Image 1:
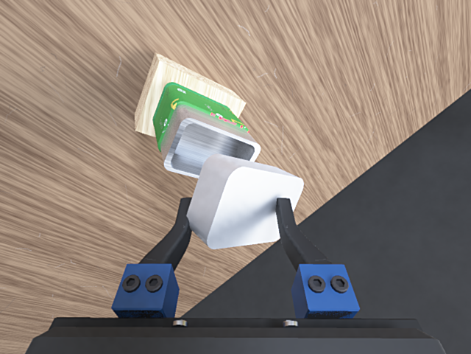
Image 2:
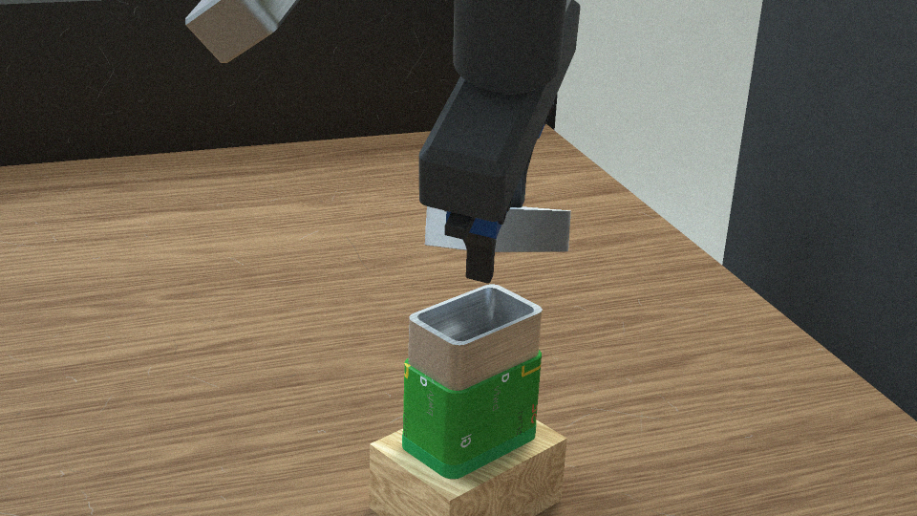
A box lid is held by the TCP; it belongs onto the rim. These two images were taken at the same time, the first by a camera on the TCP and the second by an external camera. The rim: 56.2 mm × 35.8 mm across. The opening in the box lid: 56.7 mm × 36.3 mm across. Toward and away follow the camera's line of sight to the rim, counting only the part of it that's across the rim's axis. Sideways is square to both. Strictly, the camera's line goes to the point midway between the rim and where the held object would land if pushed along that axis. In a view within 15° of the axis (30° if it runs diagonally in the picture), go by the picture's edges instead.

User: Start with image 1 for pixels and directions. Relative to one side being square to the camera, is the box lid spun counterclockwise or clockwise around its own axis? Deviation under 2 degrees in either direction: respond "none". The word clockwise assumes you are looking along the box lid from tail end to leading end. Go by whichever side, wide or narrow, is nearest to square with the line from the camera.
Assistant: Counterclockwise

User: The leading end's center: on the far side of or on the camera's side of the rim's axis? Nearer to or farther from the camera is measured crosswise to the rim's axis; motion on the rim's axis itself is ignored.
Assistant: Far side

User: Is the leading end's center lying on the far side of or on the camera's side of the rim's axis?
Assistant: Far side

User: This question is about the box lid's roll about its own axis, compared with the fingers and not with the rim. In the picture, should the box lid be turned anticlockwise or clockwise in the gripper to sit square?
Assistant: anticlockwise

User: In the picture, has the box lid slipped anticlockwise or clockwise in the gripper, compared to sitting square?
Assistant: clockwise

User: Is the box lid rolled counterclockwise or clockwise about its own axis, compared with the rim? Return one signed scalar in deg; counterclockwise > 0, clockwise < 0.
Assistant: 0.3

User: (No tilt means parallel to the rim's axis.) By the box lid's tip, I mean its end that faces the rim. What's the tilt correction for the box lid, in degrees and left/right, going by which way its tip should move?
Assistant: 21.5° right

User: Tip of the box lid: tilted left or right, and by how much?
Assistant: Left by 21.5°

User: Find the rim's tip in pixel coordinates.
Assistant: (214,156)

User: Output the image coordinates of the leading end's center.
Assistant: (238,194)

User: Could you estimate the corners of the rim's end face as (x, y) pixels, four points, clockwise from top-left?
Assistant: (184,115), (263,146), (237,188), (161,168)

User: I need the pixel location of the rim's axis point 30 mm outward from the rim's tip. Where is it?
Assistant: (229,184)

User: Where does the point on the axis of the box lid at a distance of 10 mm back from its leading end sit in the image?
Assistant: (250,202)

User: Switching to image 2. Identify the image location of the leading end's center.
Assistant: (497,248)

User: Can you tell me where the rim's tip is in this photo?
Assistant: (476,313)

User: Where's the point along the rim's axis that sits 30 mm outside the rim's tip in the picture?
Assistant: (479,254)

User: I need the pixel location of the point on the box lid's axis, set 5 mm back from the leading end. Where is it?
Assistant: (498,237)

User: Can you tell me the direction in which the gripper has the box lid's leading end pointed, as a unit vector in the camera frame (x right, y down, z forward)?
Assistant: [-0.06, 1.00, 0.07]

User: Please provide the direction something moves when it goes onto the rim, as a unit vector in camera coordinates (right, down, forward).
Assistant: [-0.04, 0.90, 0.43]

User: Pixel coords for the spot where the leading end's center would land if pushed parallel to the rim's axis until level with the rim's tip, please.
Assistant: (493,311)

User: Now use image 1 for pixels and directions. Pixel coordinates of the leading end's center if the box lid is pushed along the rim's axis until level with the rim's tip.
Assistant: (221,165)
